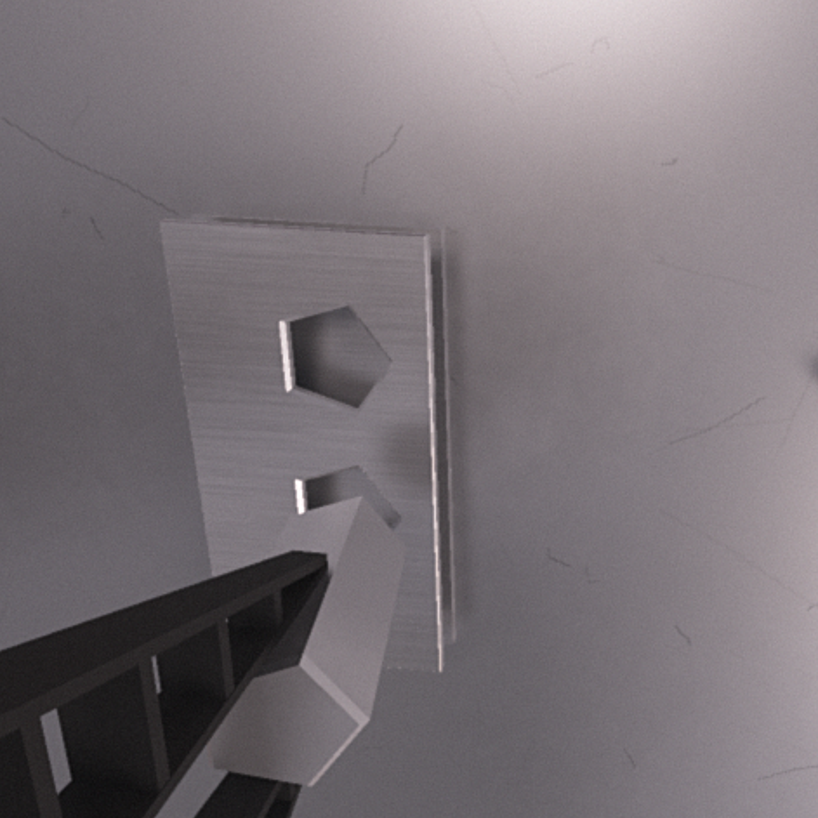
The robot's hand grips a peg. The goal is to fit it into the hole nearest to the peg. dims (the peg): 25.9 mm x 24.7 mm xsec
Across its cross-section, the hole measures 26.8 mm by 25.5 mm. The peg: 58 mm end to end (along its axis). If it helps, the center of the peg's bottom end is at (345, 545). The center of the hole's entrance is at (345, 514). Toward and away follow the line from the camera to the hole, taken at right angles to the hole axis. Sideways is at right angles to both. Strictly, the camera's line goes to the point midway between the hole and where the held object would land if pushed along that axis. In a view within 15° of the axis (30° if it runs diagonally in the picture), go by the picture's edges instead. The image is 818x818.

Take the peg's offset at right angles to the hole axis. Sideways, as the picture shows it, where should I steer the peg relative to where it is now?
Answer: Further left
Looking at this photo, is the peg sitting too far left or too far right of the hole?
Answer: It's sitting too far right.
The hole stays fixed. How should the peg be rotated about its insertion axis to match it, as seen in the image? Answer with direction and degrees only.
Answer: counterclockwise 2 degrees
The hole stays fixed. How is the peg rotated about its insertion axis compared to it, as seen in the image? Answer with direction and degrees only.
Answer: clockwise 2 degrees
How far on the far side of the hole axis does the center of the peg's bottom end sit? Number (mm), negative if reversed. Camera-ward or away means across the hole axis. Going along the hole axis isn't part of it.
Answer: -11.0
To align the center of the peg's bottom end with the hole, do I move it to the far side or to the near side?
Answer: Far side
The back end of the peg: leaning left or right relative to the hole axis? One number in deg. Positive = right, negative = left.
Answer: 9
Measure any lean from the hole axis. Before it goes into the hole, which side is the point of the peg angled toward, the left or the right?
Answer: It's angled toward the left.
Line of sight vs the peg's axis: 31 degrees
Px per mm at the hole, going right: 3.9
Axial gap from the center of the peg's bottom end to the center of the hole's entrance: 25.0 mm
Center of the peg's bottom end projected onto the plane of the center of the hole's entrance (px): (383, 497)
